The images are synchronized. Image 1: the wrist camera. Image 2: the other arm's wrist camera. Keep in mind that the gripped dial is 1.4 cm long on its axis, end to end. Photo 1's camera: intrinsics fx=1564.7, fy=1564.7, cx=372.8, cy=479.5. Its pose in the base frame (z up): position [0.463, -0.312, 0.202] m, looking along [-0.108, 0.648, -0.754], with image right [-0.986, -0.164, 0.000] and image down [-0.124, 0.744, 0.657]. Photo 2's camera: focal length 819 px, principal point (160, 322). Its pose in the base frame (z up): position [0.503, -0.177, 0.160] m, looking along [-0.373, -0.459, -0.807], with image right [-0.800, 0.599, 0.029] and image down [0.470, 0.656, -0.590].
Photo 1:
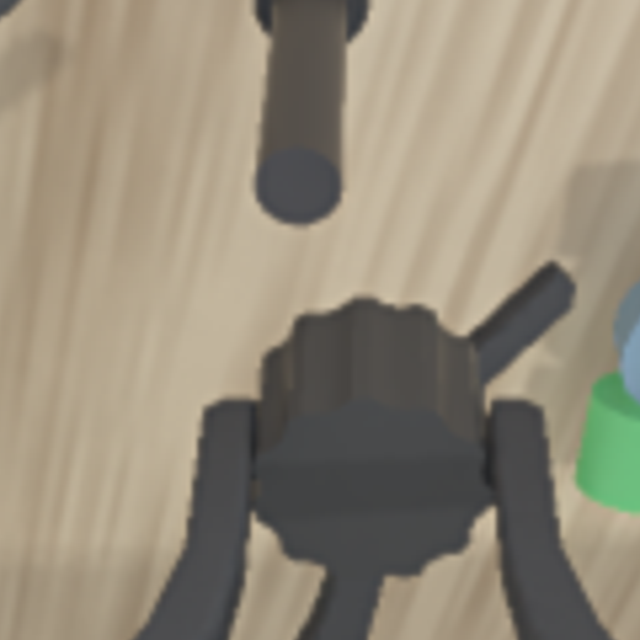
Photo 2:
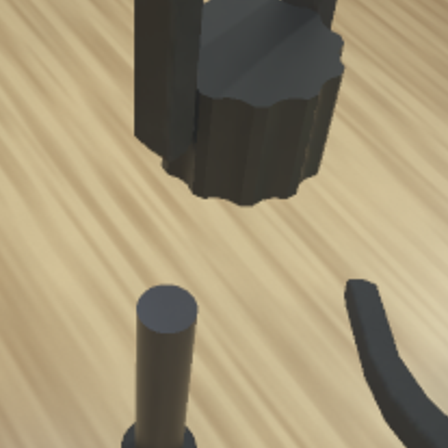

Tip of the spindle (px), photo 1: (298, 187)
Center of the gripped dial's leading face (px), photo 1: (370, 389)
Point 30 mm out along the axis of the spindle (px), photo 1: (285, 371)
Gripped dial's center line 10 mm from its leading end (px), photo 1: (371, 464)
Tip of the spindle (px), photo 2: (167, 308)
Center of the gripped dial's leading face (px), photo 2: (238, 146)
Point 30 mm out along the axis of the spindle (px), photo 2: (176, 149)
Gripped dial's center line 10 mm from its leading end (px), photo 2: (248, 76)
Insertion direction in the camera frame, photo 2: [-0.03, 0.59, 0.81]
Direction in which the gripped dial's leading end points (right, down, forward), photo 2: [-0.03, 0.59, 0.80]
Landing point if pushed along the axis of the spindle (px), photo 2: (218, 293)
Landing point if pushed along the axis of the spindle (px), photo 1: (371, 217)

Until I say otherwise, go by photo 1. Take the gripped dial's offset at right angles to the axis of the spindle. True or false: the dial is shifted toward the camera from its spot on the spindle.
False

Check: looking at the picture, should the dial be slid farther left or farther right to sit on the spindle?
Farther left

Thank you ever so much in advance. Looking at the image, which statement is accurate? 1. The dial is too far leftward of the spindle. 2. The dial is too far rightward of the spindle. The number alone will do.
2

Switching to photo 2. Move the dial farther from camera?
No

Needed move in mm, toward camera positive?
4 mm

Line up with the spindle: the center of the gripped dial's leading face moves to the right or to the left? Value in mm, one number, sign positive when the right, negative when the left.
-7

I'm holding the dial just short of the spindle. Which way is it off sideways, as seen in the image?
Right.
